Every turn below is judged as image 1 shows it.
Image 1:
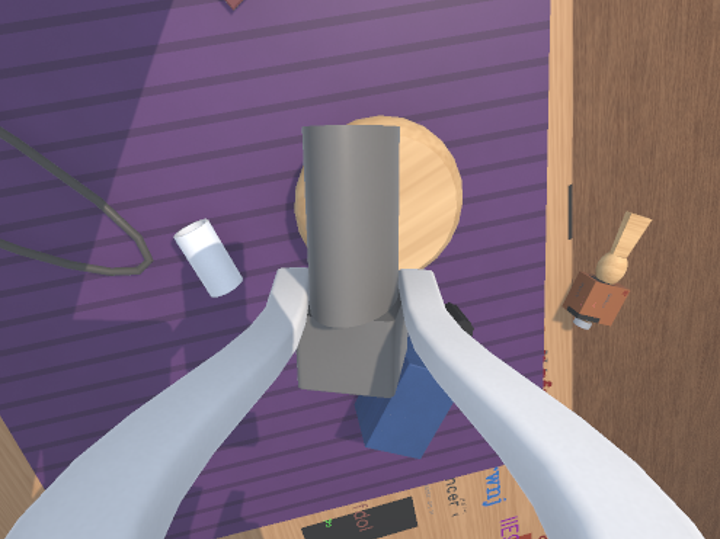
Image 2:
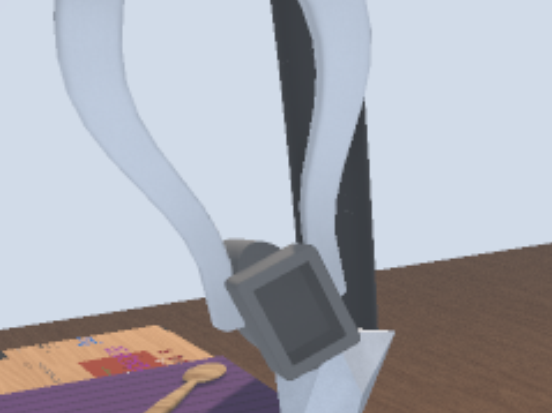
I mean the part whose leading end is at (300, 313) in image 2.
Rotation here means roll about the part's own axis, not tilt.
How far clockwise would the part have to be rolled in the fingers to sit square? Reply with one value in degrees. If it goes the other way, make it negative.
-13
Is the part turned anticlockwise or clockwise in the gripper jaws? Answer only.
clockwise
